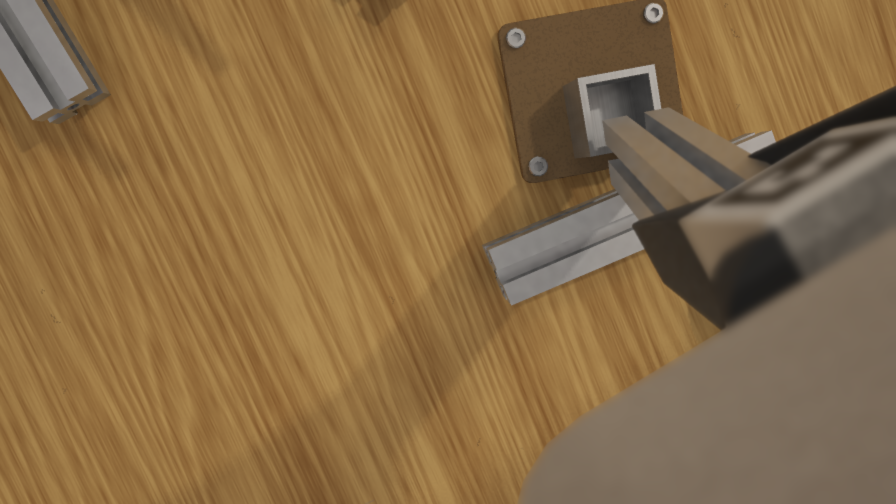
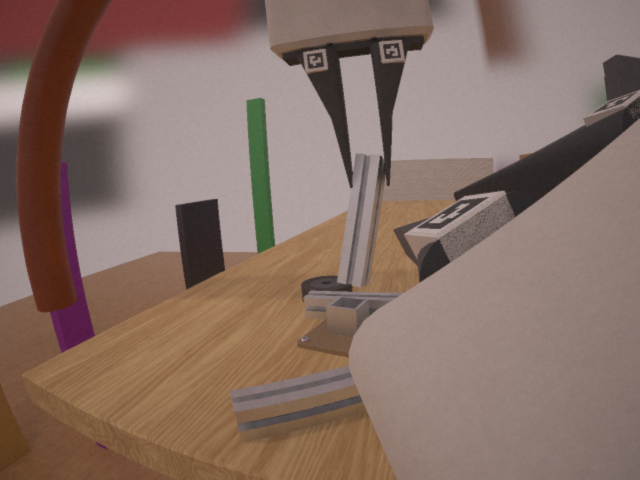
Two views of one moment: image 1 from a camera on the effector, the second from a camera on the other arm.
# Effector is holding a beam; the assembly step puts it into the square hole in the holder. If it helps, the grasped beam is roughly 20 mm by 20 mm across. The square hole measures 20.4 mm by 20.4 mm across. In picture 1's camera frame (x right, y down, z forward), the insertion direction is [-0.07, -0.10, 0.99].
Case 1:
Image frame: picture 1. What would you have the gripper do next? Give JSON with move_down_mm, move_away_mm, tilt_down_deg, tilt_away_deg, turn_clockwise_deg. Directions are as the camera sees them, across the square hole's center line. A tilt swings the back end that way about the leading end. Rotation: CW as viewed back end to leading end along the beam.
{"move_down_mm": -11.8, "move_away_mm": 0.3, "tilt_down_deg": -11, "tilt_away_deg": 8, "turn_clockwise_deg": 1}
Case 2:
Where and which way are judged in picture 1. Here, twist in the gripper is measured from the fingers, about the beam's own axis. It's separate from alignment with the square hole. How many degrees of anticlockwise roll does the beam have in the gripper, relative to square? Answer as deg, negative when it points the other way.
-17
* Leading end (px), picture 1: (639, 146)
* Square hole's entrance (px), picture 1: (622, 110)
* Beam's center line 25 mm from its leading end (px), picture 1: (658, 162)
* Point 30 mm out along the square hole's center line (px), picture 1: (652, 101)
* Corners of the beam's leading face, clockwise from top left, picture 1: (602, 120), (668, 107), (676, 171), (611, 183)
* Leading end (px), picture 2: (353, 283)
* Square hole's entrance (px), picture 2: (347, 302)
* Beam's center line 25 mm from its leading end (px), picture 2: (358, 252)
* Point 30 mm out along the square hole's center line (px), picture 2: (346, 265)
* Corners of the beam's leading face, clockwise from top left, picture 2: (337, 282), (347, 280), (369, 284), (360, 287)
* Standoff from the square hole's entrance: 12.0 mm
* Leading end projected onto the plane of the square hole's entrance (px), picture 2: (354, 297)
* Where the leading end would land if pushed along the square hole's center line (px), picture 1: (627, 147)
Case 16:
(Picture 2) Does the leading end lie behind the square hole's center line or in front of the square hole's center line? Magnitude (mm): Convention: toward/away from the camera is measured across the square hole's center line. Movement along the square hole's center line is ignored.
10.7 mm behind
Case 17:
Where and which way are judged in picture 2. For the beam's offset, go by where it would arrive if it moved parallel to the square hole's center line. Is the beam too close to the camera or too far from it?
Too far
